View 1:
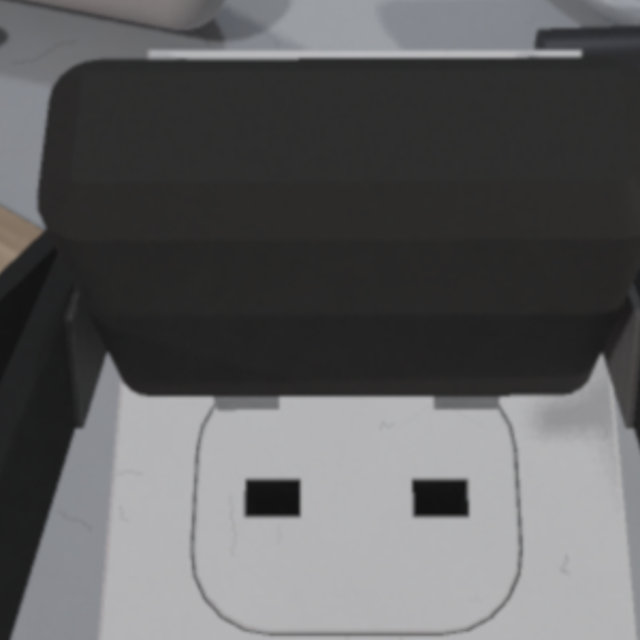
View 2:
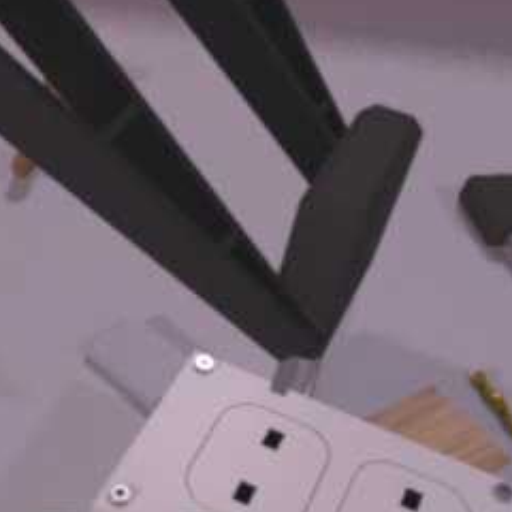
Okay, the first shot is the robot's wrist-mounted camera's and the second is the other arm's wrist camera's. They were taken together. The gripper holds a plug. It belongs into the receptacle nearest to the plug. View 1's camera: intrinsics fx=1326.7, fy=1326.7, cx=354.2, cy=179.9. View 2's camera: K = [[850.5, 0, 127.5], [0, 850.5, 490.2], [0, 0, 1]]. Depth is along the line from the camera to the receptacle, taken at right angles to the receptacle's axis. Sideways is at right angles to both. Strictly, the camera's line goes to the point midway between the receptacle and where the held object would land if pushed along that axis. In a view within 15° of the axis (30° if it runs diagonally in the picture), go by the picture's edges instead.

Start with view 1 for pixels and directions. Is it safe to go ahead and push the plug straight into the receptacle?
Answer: Yes. It's lined up and straight, so push it straight in.
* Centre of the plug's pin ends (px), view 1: (357, 392)
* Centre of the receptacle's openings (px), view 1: (356, 498)
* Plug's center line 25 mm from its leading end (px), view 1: (354, 298)
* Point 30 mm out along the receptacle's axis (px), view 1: (356, 430)
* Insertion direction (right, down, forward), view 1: [0.00, 0.46, 0.89]
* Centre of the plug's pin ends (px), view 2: (297, 357)
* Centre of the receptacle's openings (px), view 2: (259, 465)
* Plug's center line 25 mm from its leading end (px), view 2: (325, 276)
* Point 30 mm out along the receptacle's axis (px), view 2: (284, 394)
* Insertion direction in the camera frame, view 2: [-0.09, 0.58, 0.81]
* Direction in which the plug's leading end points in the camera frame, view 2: [-0.09, 0.58, 0.81]
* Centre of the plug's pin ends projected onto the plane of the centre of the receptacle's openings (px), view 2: (259, 465)
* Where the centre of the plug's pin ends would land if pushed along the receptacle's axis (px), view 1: (356, 498)
